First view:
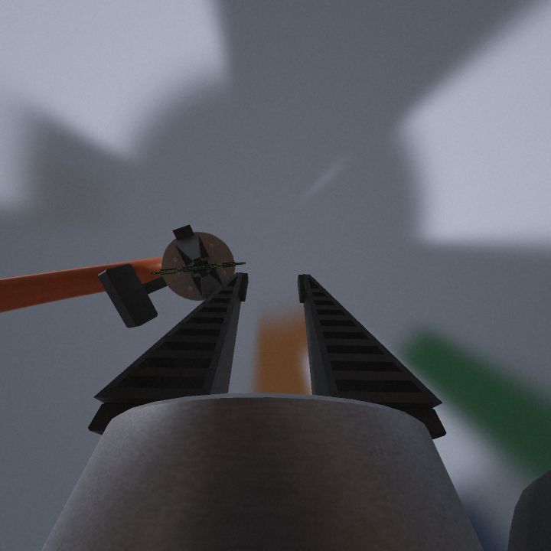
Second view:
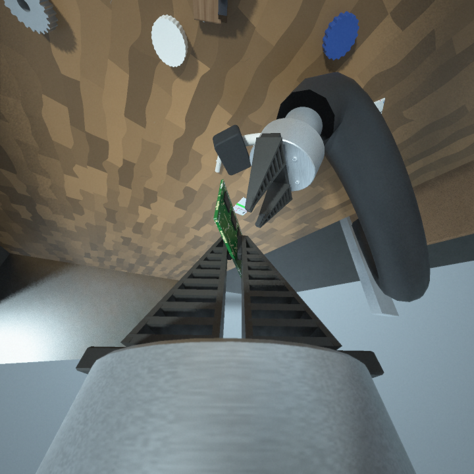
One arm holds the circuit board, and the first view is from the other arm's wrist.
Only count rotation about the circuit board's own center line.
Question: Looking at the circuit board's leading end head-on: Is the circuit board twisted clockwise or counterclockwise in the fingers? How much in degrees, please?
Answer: 17.5° clockwise

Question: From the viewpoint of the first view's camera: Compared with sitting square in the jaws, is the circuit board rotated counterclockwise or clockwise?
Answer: clockwise

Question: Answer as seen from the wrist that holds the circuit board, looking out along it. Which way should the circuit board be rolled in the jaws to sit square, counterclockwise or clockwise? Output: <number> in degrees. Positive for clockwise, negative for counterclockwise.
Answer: 17.5

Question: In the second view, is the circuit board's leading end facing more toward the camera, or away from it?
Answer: away

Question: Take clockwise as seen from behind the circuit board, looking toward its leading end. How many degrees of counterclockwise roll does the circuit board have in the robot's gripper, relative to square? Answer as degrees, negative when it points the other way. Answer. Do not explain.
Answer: 17.5
